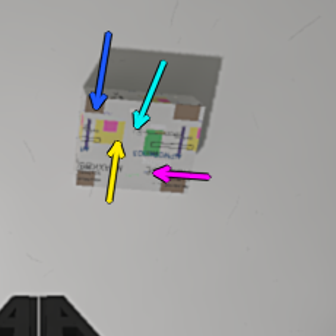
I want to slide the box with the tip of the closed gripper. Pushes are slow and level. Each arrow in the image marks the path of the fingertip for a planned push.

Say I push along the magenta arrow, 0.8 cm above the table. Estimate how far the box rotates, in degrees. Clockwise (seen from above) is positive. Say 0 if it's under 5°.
22
